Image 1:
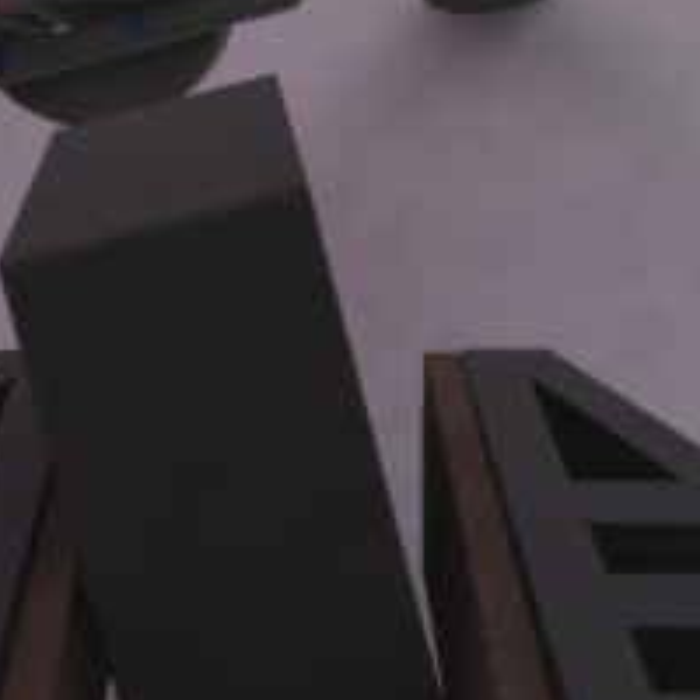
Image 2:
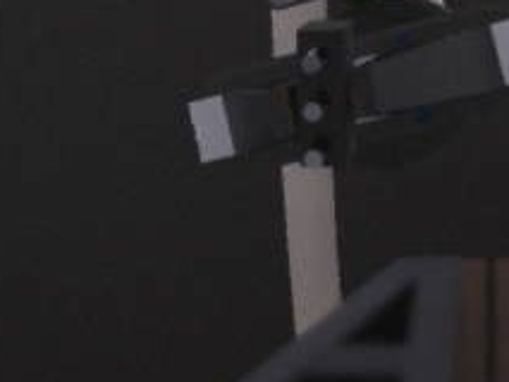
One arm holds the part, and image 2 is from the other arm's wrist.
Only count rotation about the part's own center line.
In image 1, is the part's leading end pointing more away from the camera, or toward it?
away

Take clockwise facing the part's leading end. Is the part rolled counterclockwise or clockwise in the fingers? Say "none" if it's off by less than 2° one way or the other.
clockwise

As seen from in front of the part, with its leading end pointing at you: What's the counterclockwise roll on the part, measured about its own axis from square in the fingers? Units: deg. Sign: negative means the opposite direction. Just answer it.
-14

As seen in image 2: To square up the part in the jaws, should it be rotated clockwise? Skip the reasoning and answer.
no
